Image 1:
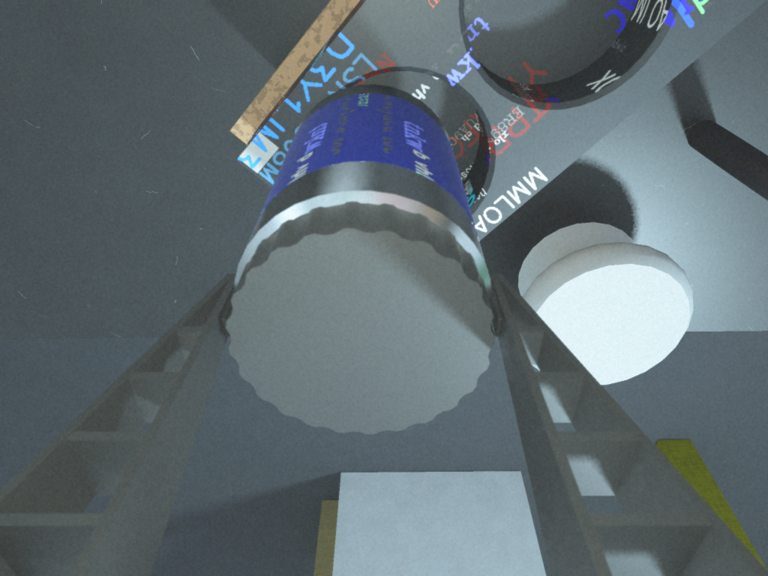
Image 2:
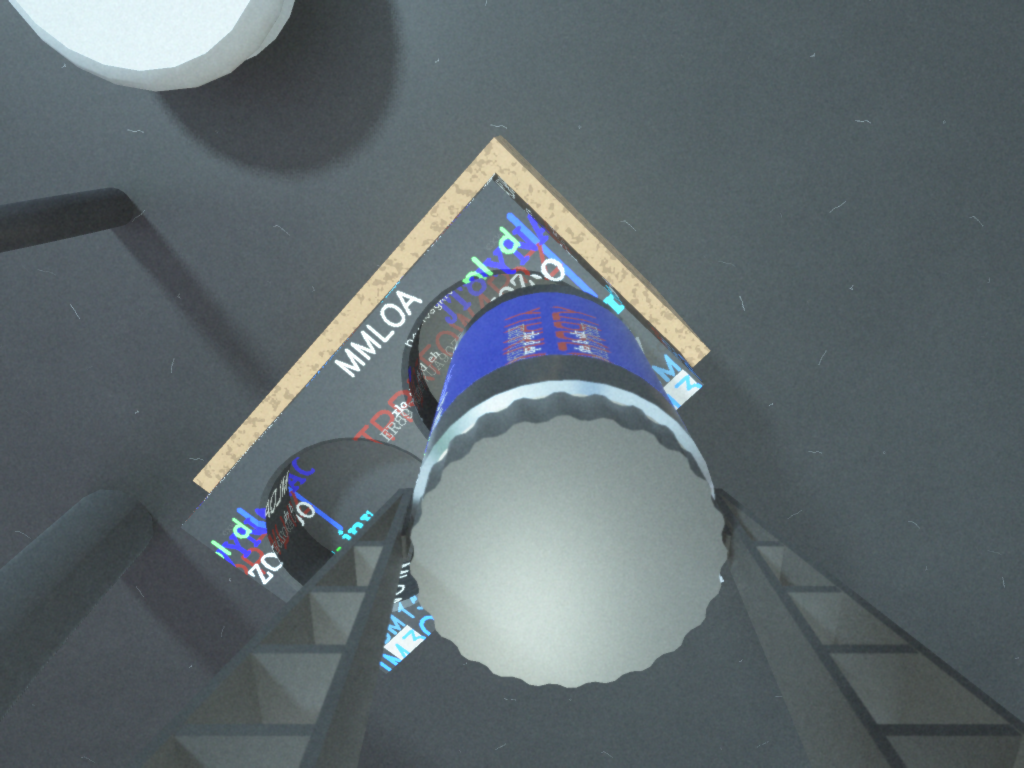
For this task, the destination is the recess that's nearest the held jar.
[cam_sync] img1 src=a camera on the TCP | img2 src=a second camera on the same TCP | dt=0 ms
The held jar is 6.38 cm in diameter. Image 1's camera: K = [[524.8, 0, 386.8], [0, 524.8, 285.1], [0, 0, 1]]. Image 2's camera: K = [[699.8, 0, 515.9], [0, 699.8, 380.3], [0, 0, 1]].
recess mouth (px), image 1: [401, 165]
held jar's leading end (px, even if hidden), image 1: [372, 167]
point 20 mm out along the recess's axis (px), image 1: [402, 186]
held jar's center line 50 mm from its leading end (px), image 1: [368, 227]
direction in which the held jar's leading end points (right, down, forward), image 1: [0.00, -0.57, 0.82]
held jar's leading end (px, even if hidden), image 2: [545, 377]
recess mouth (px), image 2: [511, 378]
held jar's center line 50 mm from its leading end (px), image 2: [553, 439]
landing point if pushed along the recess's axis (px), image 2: [545, 376]
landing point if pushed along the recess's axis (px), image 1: [372, 167]
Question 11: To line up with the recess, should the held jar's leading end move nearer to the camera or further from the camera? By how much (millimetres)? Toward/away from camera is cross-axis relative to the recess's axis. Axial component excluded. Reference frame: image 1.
nearer, 0.6 mm
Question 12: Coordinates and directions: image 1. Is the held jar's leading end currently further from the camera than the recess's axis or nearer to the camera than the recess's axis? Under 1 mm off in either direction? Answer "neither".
neither
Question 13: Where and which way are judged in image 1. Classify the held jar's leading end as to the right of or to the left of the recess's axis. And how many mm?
left, 11.5 mm
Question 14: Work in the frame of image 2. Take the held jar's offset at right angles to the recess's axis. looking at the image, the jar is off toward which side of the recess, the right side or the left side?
the right side
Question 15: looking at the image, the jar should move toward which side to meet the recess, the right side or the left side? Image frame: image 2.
the left side
